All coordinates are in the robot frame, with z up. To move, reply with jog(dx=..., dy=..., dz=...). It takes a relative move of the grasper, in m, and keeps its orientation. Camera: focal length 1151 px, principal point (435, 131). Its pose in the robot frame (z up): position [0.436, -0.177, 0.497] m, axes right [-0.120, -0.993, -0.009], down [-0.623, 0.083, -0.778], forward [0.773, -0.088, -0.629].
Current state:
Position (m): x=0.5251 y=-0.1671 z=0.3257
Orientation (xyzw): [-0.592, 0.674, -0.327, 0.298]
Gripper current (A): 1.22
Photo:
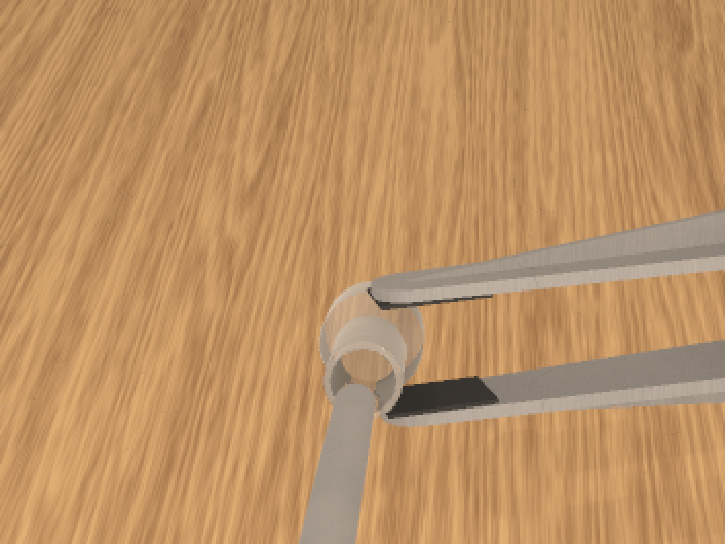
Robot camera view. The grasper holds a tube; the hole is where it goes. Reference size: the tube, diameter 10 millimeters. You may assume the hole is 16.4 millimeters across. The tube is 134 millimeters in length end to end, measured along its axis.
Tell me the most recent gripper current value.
1.22 A
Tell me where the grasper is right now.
x=0.5251 y=-0.1671 z=0.3257
